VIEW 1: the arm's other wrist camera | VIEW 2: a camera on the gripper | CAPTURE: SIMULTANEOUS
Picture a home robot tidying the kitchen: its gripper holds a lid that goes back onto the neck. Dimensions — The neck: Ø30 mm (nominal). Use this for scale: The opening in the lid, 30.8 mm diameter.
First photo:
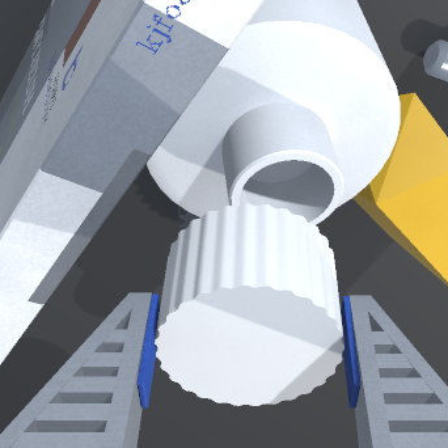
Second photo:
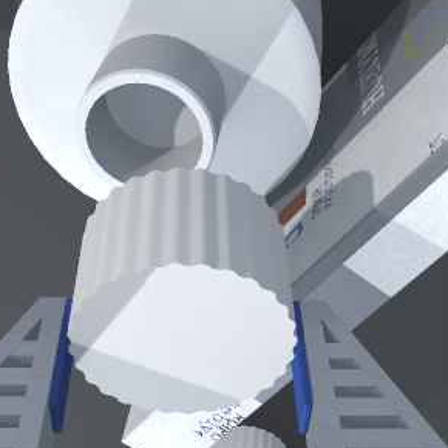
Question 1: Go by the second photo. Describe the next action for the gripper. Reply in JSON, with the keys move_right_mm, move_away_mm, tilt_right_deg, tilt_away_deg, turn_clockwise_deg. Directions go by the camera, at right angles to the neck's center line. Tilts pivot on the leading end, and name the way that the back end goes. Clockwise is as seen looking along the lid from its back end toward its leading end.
{"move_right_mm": -14.0, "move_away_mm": -2.8, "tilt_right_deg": -9, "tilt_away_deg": -4, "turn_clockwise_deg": 0}
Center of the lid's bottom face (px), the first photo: [251, 268]
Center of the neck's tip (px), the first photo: [287, 196]
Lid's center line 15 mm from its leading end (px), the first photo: [250, 320]
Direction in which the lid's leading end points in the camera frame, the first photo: [-0.03, -0.66, 0.75]
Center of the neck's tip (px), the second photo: [143, 138]
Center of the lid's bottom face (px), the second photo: [184, 248]
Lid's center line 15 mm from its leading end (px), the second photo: [183, 309]
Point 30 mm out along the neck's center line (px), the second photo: [111, 219]
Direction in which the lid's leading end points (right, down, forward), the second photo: [-0.03, -0.66, 0.75]
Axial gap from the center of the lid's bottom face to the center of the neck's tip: 2.79 cm
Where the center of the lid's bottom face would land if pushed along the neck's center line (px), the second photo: [204, 170]
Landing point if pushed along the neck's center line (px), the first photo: [237, 181]
